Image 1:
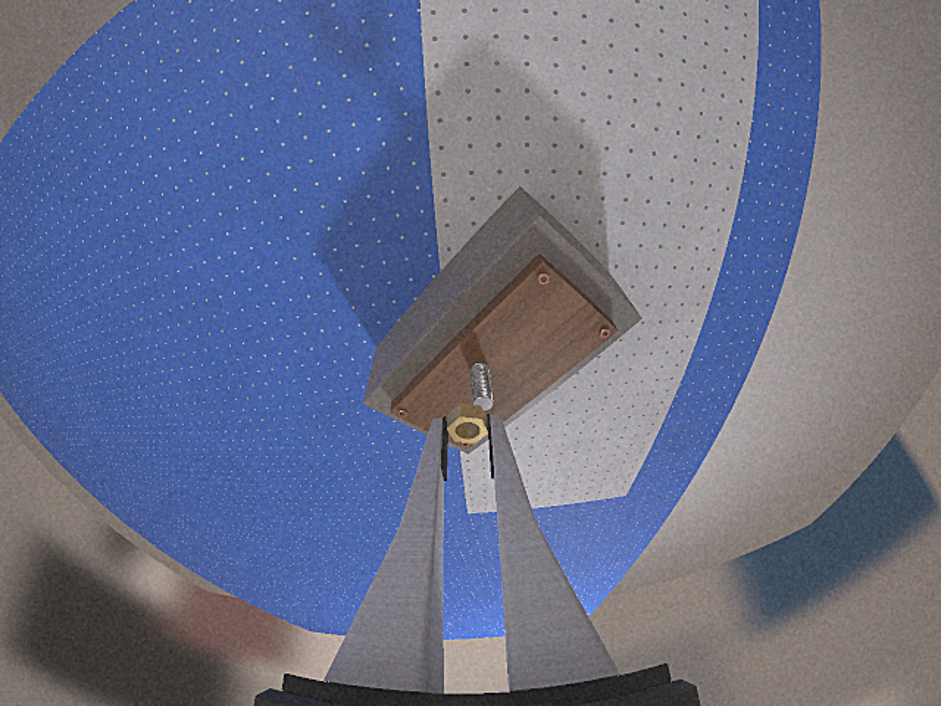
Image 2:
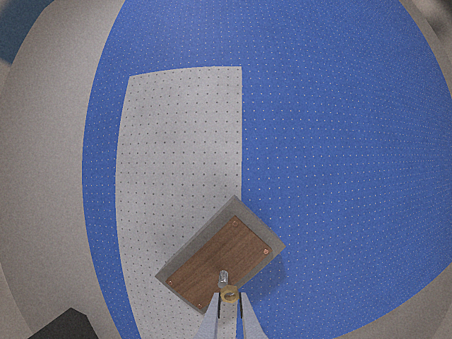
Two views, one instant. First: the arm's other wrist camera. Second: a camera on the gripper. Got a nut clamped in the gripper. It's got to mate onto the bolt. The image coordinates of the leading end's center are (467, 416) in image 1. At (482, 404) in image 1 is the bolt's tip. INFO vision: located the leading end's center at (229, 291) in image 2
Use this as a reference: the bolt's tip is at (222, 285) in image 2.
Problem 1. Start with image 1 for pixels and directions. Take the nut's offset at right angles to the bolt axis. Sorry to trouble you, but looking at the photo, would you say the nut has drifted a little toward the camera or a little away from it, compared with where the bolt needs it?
toward

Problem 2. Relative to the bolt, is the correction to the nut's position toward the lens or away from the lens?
Away from the lens

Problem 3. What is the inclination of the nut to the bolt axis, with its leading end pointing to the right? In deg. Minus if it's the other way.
1

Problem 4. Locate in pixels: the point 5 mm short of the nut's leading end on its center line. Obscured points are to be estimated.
(467, 424)

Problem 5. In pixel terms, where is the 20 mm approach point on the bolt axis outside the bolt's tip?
(485, 438)

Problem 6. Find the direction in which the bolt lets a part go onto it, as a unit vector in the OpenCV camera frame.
[-0.06, -0.64, 0.77]

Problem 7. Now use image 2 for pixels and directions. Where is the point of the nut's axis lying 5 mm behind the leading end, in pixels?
(229, 294)

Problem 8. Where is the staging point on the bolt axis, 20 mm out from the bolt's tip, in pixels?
(221, 296)

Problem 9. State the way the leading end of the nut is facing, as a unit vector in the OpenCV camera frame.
[0.00, -0.01, 1.00]

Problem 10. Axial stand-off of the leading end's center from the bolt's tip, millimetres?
8.6 mm

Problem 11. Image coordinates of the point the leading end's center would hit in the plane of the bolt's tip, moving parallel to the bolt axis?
(230, 286)

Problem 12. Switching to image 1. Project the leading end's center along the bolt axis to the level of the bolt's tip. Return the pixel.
(466, 402)
